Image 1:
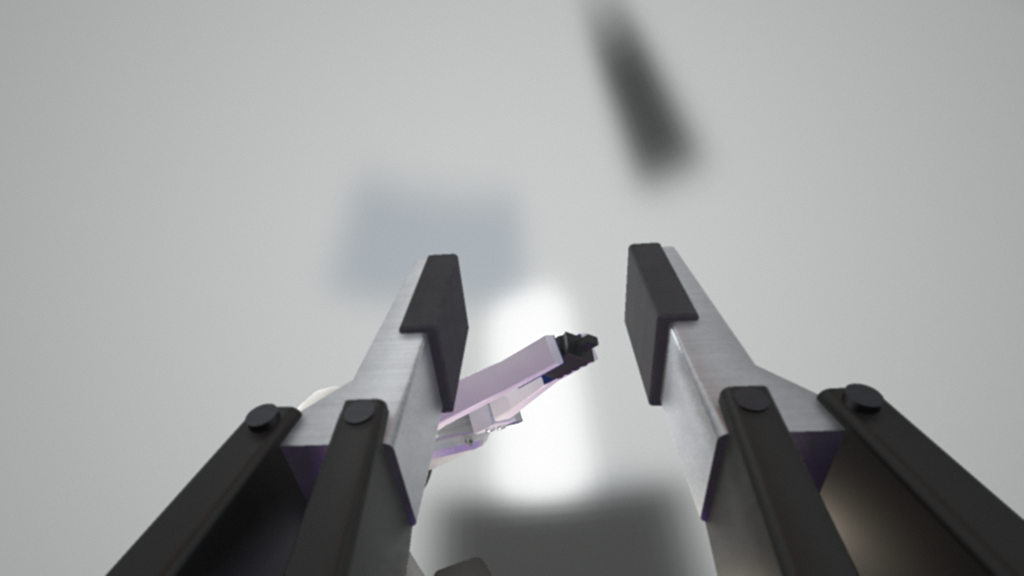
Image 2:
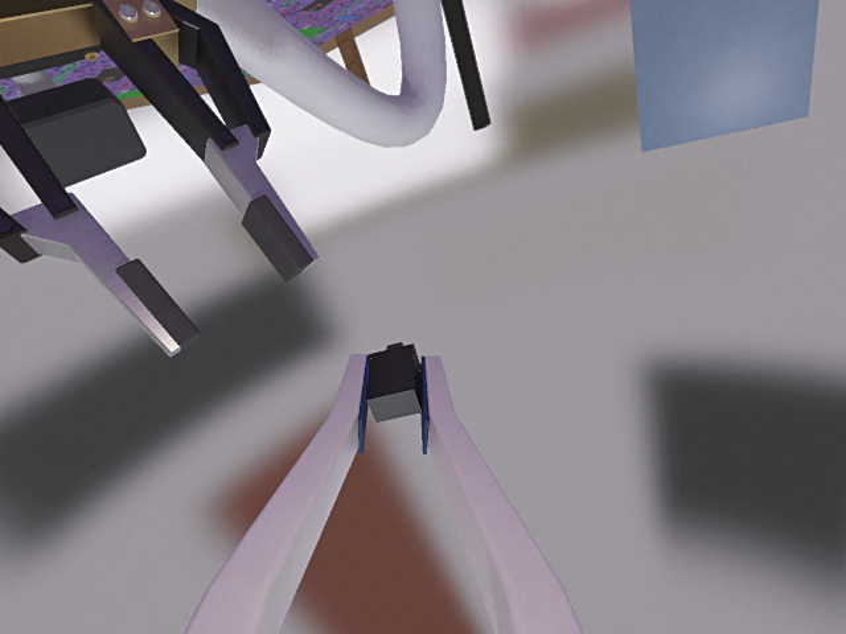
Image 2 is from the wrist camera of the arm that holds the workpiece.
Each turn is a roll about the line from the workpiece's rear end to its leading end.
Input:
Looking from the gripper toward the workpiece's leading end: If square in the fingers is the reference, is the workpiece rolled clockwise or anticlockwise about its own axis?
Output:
Anticlockwise
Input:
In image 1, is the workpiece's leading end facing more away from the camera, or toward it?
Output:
Toward
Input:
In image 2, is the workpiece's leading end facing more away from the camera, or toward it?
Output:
Away
